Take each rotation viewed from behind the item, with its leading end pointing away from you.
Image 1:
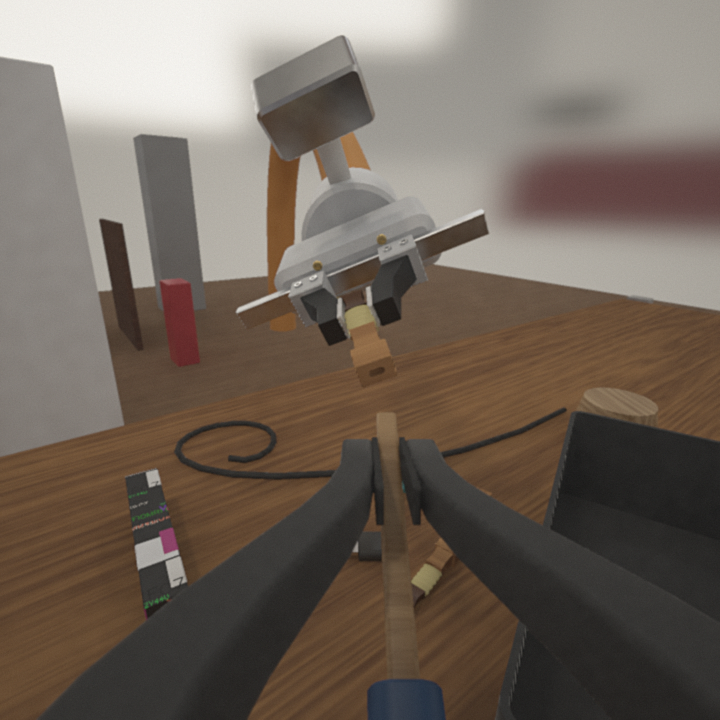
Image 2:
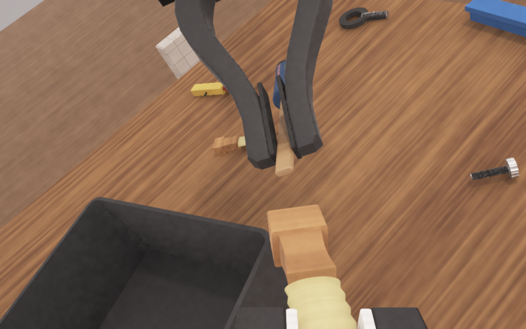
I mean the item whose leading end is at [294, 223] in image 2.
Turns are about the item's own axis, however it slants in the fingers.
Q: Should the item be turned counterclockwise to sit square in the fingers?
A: no
